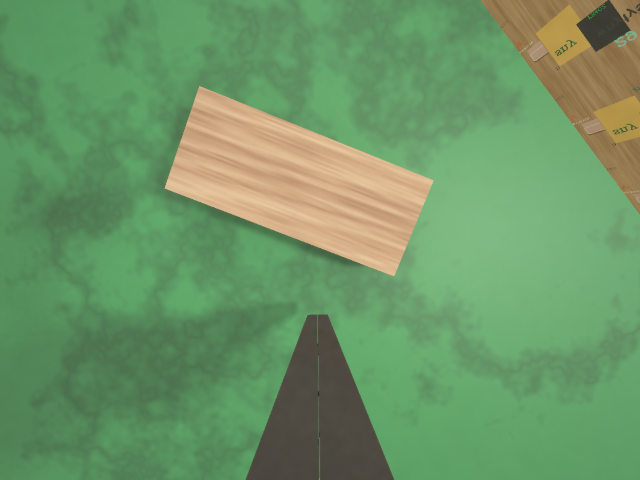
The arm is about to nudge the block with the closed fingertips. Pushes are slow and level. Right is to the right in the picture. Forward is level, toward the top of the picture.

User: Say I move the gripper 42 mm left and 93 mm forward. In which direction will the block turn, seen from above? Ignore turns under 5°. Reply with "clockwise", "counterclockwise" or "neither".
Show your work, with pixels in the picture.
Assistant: The push goes from (317, 319) to (245, 165).
In the picture, it goes mostly up.
The center of mass is at (301, 188).
The push's line passes left of the center of mass.
Pushing up, left of the center of mass, turns it clockwise.
Answer: clockwise

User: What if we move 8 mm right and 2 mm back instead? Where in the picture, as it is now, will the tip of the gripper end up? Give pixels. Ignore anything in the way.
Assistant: (329, 322)

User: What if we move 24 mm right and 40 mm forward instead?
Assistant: (357, 253)
